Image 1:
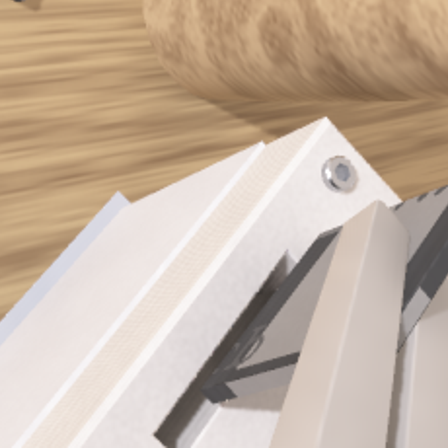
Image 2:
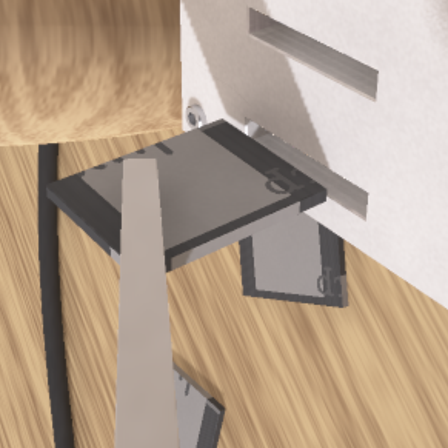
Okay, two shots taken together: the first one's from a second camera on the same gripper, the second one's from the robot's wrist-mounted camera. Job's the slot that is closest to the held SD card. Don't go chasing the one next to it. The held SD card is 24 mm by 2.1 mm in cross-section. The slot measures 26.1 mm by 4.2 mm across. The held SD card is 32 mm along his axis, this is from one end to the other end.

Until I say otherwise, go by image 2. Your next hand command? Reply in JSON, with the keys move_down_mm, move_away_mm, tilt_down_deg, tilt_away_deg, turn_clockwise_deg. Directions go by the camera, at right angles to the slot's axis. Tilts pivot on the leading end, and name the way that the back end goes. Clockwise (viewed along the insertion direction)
{"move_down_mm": 2.9, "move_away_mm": -3.8, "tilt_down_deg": 0, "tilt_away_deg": 0, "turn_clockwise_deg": -2}
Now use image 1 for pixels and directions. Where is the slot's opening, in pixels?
[238, 350]
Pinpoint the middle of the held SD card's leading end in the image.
[268, 314]
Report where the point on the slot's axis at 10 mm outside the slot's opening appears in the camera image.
[289, 334]
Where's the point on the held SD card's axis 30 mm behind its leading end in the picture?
[437, 258]
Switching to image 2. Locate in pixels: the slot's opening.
[302, 166]
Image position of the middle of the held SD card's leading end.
[272, 157]
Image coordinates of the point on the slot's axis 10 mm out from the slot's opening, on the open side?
[248, 188]
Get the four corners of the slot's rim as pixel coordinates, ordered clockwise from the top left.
[246, 119], [366, 193], [364, 218], [245, 142]
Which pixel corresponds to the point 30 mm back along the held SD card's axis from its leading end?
[102, 227]
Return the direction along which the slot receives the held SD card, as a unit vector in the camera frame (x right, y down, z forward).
[0.83, -0.30, 0.46]
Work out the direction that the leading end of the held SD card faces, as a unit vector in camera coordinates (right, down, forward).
[0.83, -0.30, 0.46]
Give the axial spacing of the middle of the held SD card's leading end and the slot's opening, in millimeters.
1.6 mm
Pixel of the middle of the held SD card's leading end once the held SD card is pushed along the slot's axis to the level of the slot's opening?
[280, 153]
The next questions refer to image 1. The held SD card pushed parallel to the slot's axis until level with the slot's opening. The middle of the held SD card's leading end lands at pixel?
[260, 316]
